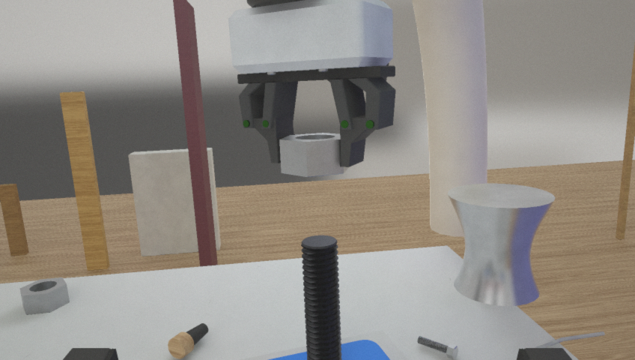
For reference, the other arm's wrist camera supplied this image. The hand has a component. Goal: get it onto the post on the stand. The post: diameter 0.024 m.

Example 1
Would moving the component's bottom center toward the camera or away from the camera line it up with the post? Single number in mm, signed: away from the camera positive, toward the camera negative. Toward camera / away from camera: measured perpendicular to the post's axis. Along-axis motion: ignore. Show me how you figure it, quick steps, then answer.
Bottom at (316, 169), post at (319, 240)
Gap along the axis ≈ 46.2 mm
Pushed straight on, it lands at (319, 240)
Its miss has a component of 0.0 px toward the camera
Scale that way ≈ 0.53 px/mm
Offset = 0.0 / 0.53 = 0.0 mm
So: 0.0
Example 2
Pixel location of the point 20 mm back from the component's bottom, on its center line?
(315, 137)
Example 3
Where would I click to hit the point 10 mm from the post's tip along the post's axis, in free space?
(318, 225)
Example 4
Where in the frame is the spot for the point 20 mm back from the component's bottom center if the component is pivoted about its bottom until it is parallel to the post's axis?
(314, 137)
